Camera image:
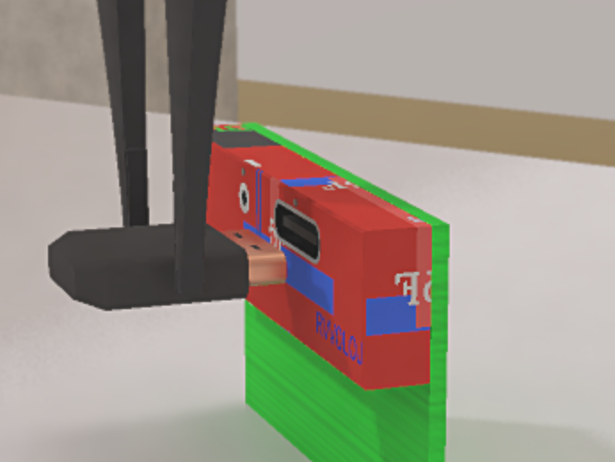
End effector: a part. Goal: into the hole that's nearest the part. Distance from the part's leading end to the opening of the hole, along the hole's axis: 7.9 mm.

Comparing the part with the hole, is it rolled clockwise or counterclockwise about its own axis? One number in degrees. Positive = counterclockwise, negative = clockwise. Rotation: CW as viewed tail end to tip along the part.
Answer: 0
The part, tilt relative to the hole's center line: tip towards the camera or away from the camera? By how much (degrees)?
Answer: 0°
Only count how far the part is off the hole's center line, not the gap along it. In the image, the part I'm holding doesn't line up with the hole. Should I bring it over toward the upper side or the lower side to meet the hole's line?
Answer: upper
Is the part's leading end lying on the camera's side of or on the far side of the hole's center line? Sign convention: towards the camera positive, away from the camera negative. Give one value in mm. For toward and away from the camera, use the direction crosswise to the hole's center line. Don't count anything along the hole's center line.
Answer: -2
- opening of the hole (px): (296, 230)
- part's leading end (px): (265, 255)
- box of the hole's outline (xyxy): [275, 203, 318, 258]
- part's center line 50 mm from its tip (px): (64, 271)
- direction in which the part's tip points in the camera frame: [0.90, -0.12, 0.42]
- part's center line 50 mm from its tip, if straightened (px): (63, 271)
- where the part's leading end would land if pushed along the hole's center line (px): (296, 253)
